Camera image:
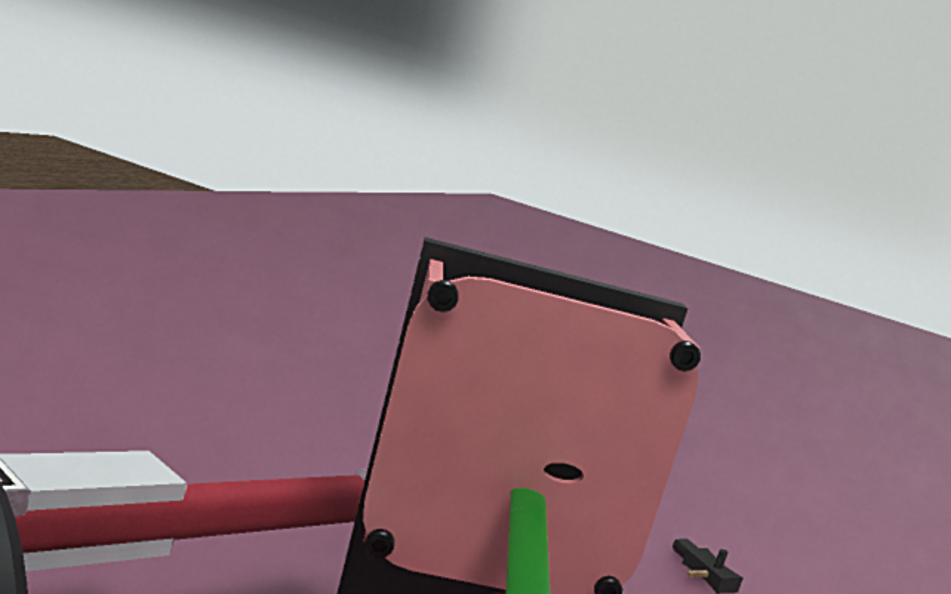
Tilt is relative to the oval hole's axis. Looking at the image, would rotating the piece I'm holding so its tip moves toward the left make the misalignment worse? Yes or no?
No
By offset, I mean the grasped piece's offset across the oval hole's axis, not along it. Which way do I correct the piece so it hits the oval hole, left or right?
right
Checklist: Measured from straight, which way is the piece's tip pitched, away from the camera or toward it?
The tip is pitched 2° away from the camera.
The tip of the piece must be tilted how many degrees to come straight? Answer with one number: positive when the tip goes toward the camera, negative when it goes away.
+2°
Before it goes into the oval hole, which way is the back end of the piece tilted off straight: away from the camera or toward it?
The back end is tilted 2° toward the camera.
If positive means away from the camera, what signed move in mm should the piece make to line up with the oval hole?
-2.9 mm
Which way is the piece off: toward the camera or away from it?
Away from the camera, 2.9 mm.
